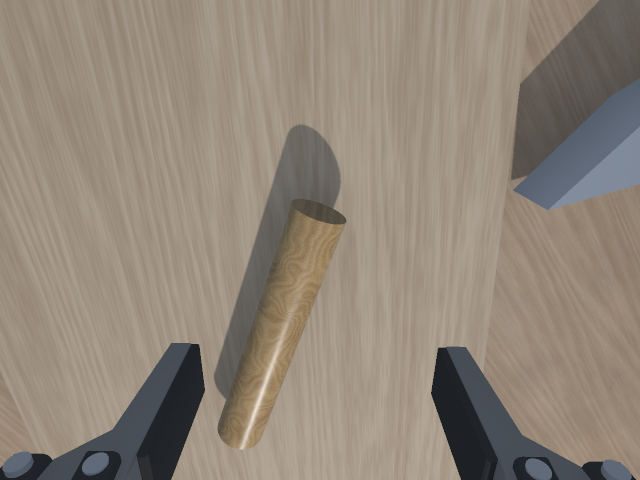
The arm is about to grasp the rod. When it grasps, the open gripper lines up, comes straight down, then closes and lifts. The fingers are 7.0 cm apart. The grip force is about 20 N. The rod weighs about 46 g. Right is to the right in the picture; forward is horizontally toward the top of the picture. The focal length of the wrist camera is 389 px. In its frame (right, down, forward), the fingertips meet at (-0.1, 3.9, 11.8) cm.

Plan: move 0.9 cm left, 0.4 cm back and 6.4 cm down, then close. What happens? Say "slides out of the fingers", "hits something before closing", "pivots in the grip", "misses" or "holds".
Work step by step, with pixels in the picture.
Open fingertips: (225, 279) and (377, 281)
Their height above the table: 2.3 cm
Way in: clear.
The fingers overlap it by 0.4 cm from their tips.
They meet a corner or a slope.
That's too steep for friction to hold.
Answer: slides out of the fingers

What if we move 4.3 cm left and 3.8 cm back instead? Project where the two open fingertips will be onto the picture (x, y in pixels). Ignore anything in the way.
(87, 455) and (294, 458)

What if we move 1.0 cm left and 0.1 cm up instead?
(167, 370) and (401, 373)
